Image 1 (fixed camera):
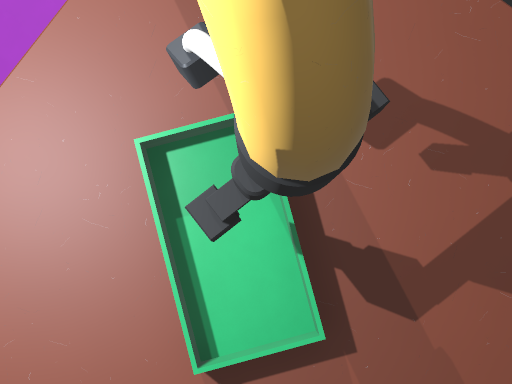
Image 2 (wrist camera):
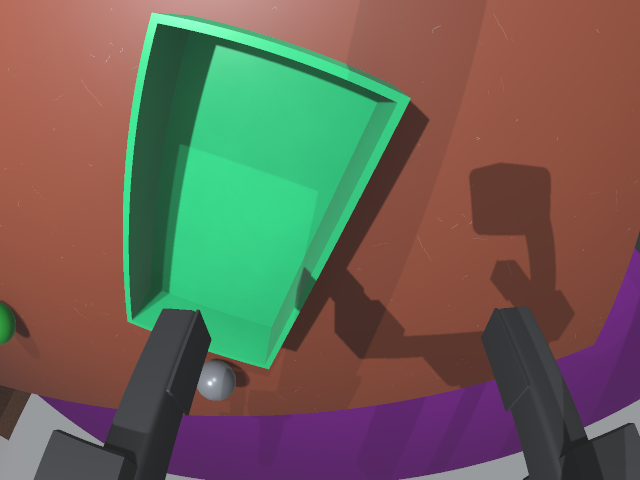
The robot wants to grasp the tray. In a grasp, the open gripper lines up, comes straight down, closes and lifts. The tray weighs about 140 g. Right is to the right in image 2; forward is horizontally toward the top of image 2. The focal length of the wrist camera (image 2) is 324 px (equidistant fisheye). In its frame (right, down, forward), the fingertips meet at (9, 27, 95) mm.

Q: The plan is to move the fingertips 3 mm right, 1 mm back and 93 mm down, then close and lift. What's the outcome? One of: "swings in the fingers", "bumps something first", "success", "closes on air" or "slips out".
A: success

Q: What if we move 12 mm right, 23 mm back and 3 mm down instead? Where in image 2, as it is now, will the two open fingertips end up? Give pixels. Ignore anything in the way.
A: (252, 361) and (489, 355)

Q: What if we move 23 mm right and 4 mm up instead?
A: (274, 339) and (545, 326)

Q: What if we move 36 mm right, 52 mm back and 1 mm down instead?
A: (318, 403) and (511, 388)

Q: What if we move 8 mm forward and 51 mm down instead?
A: (237, 221) and (451, 220)

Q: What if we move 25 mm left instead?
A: (141, 317) and (415, 326)

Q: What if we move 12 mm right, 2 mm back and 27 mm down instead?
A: (257, 276) and (489, 274)

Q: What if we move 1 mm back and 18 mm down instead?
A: (220, 289) and (470, 288)

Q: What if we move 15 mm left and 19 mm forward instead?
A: (146, 278) and (461, 280)
